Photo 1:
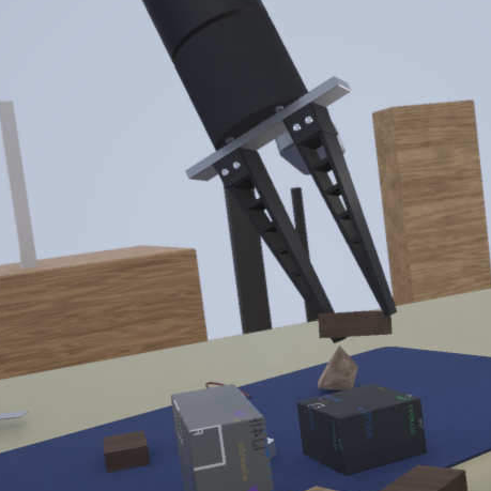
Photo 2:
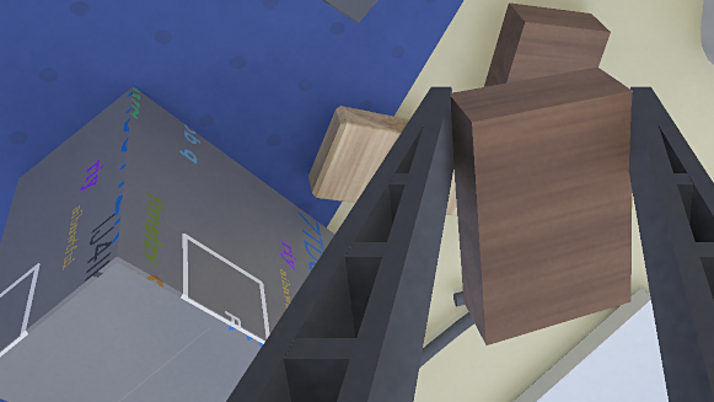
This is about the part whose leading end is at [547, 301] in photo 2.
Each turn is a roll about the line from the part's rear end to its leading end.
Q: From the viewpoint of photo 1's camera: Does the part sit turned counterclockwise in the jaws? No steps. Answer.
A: No
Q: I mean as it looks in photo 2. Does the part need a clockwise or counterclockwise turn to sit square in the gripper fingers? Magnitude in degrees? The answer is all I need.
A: 23° clockwise
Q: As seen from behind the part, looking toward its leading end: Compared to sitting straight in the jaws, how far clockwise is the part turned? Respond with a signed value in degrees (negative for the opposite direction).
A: -23
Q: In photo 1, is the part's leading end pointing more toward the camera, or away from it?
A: Toward
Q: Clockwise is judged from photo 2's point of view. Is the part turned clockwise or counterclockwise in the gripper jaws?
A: Counterclockwise
